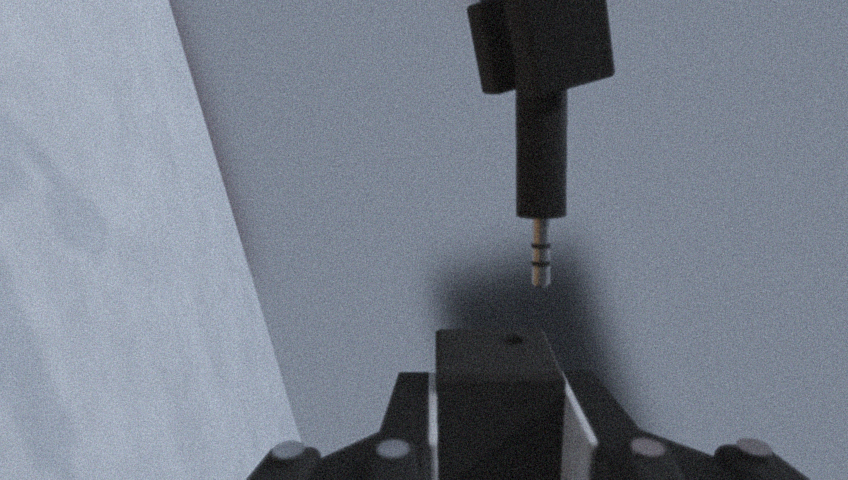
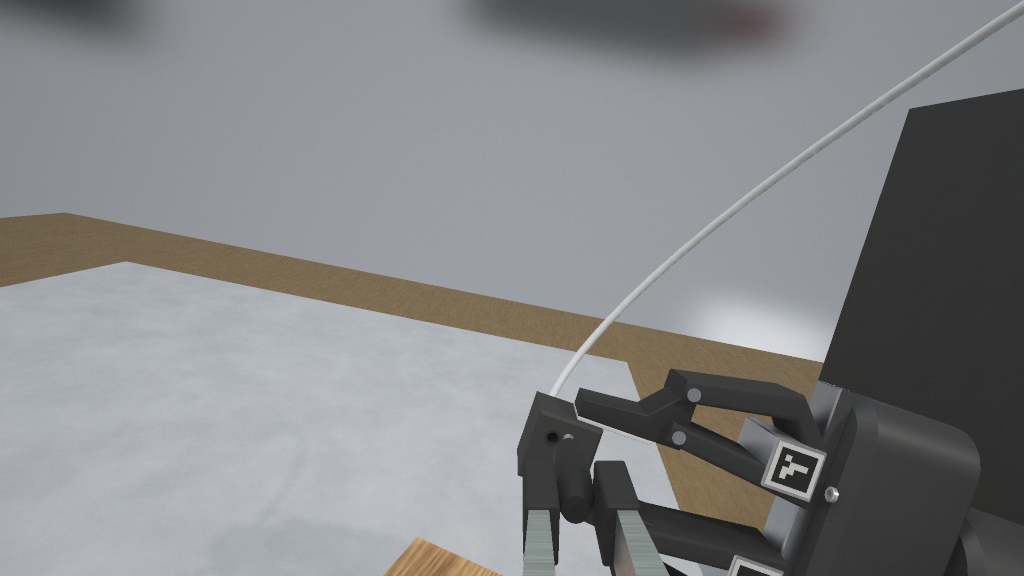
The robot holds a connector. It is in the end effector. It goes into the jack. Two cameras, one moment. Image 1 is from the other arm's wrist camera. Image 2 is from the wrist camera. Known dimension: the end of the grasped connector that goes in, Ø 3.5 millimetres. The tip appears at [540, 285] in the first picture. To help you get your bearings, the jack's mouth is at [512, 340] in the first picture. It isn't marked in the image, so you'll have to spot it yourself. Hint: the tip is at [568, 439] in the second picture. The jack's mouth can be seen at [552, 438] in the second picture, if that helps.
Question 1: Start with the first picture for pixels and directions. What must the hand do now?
Swing the connector's rear end 4 deg nearer to the camera, pivoting on its tip. Shift the connector 5.2 mm to the left and 1.5 mm further from the camera. Then slide it straight in.
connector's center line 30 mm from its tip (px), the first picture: [541, 130]
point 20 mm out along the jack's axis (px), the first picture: [515, 246]
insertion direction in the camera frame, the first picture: [0.01, 0.96, 0.26]
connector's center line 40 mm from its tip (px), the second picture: [573, 493]
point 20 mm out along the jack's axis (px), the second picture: [557, 459]
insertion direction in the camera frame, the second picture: [0.00, -0.03, 1.00]
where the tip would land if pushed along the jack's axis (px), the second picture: [564, 427]
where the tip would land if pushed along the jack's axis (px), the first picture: [538, 344]
